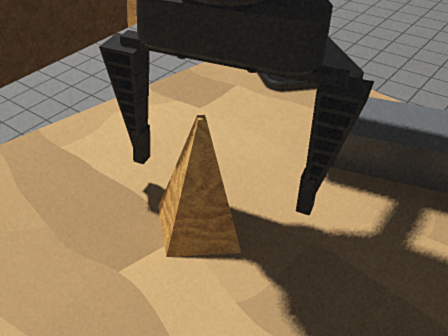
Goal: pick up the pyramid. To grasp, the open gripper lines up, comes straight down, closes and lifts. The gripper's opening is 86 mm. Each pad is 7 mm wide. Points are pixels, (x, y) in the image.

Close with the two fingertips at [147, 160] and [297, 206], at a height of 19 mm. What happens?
It slips out as the fingers close.
